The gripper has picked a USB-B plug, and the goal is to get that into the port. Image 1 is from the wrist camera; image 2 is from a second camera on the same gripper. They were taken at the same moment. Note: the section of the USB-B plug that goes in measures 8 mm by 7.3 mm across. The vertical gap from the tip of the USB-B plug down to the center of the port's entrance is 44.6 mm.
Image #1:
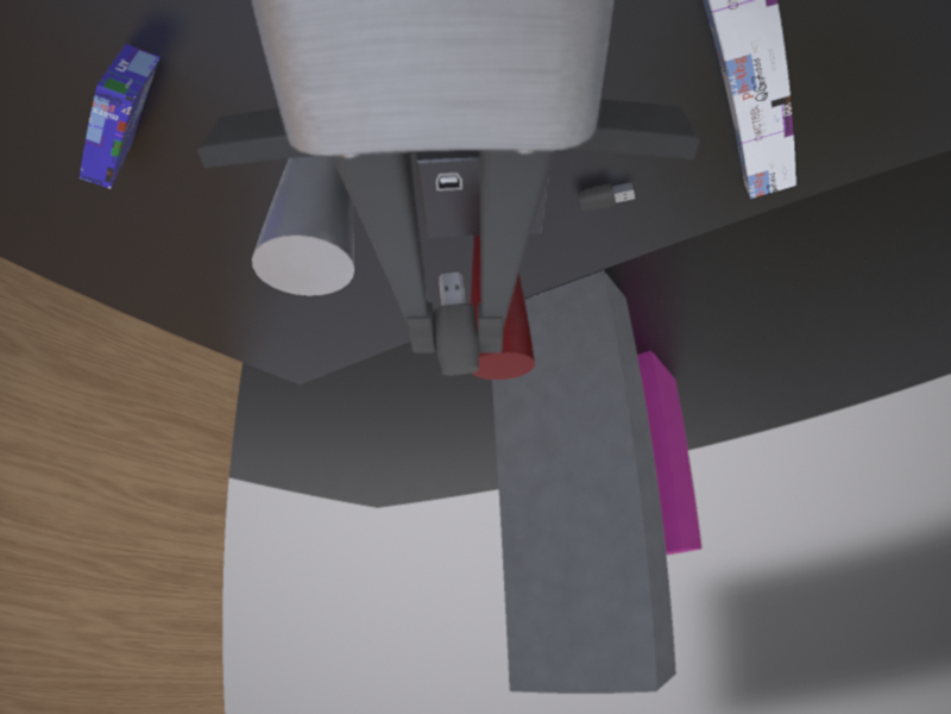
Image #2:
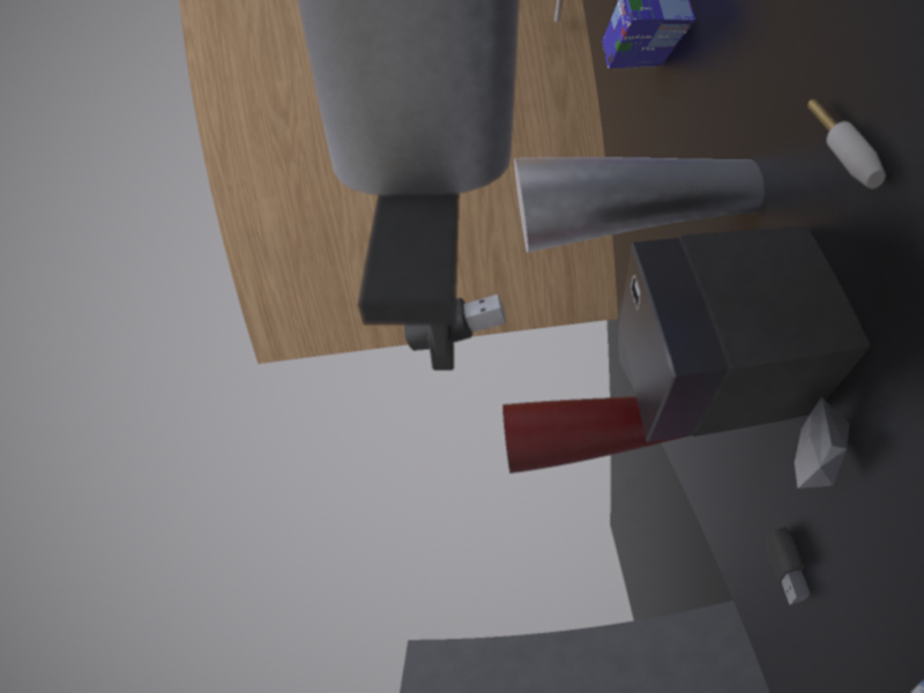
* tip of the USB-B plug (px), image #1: [450, 276]
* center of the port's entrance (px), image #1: [448, 181]
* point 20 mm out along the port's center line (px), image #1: [449, 220]
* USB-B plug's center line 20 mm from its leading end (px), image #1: [456, 332]
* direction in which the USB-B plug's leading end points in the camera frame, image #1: [-0.11, -0.96, 0.27]
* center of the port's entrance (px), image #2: [635, 291]
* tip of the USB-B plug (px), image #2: [502, 307]
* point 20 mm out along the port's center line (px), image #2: [576, 298]
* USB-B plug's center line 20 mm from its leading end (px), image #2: [444, 323]
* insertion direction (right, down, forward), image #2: [0.99, -0.12, -0.11]
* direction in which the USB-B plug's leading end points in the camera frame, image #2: [0.94, -0.26, -0.21]
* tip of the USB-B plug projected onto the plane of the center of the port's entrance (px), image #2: [635, 291]
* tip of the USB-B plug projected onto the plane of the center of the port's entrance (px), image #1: [448, 181]
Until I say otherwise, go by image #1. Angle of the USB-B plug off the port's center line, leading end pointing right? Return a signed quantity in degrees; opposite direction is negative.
-4
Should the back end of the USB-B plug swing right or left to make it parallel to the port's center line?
left
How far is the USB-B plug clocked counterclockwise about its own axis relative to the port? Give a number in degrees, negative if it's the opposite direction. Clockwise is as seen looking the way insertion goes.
0
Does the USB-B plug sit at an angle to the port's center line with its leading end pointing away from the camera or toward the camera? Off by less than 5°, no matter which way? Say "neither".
toward
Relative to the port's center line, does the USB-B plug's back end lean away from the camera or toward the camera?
away
